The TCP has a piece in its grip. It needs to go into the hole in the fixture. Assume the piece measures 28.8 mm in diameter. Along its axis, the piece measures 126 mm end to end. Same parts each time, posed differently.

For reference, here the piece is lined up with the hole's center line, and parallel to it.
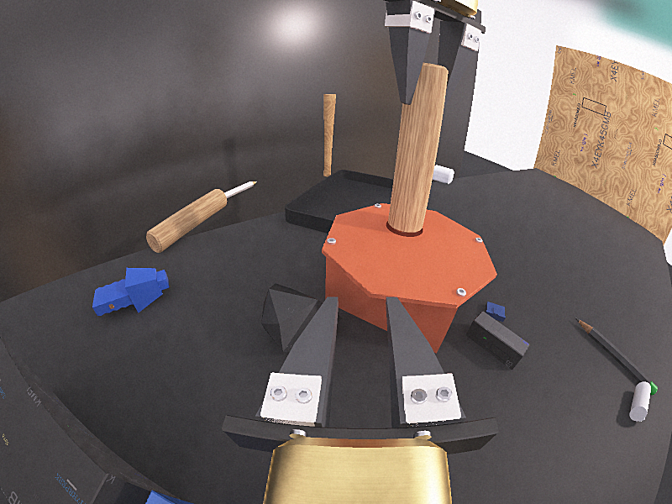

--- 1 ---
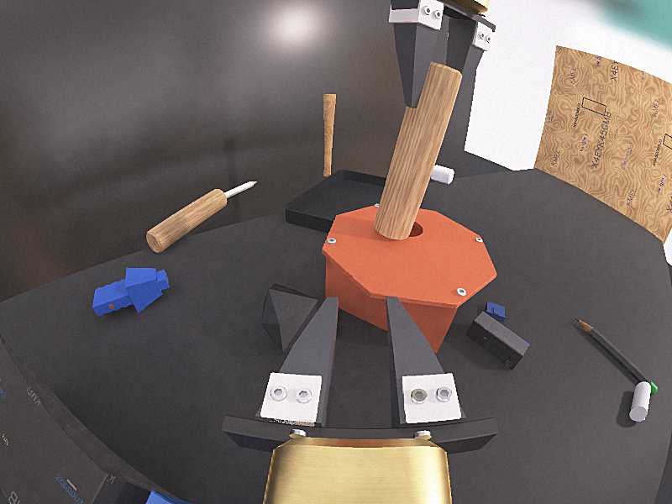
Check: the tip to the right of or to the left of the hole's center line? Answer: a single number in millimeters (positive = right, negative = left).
-10.3
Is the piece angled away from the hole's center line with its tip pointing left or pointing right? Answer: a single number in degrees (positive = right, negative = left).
-8
